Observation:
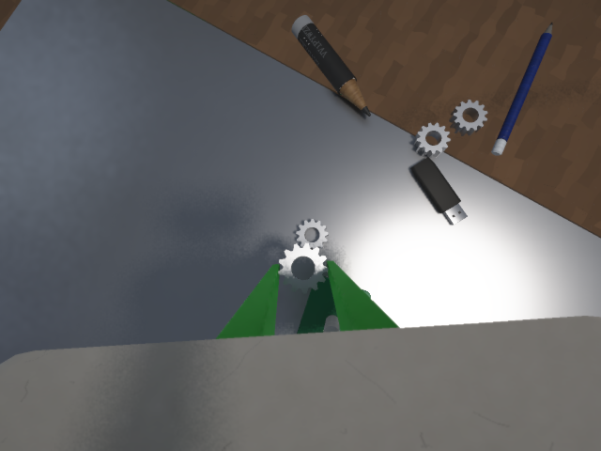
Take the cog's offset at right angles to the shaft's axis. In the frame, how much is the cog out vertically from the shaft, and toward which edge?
39.9 mm, toward the top edge
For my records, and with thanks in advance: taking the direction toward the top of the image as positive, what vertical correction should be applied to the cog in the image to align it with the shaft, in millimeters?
-39.9 mm
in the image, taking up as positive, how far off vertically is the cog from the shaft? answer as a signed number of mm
+39.9 mm
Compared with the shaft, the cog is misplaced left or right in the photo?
Left
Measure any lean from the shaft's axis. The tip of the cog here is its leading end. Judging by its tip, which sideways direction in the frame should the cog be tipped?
Right
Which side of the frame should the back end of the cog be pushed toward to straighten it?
Left
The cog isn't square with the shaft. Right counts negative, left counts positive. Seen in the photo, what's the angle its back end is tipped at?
-5°
